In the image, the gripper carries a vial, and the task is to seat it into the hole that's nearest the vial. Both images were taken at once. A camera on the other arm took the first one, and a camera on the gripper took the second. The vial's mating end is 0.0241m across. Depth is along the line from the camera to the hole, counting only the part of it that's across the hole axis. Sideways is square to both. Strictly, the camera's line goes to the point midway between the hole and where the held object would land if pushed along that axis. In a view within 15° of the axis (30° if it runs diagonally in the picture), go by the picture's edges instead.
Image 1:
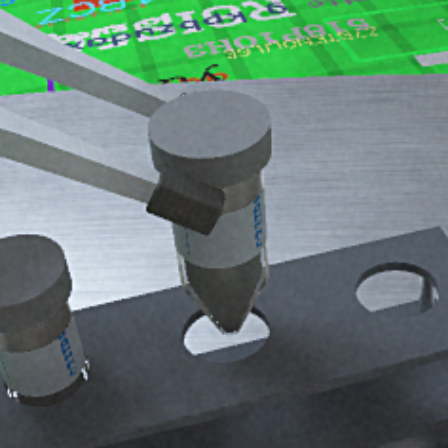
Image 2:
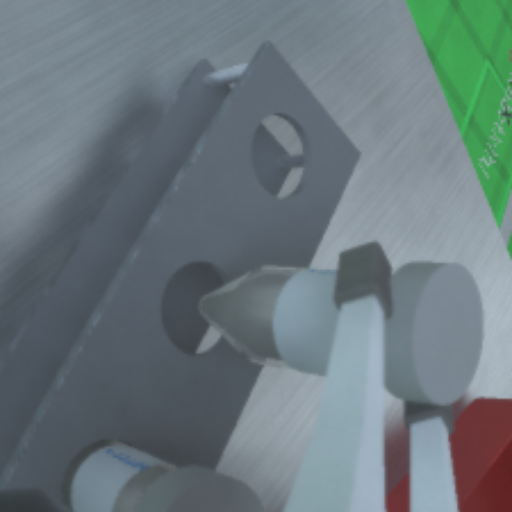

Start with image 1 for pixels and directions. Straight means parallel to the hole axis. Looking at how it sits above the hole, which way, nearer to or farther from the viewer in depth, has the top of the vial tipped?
Toward the viewer
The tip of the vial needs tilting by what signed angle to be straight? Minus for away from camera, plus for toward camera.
+3°
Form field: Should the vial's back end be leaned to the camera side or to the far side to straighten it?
The back end should be leaned 3° to the far side.
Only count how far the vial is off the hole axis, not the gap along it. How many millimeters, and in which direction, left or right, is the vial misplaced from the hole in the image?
1 mm, right
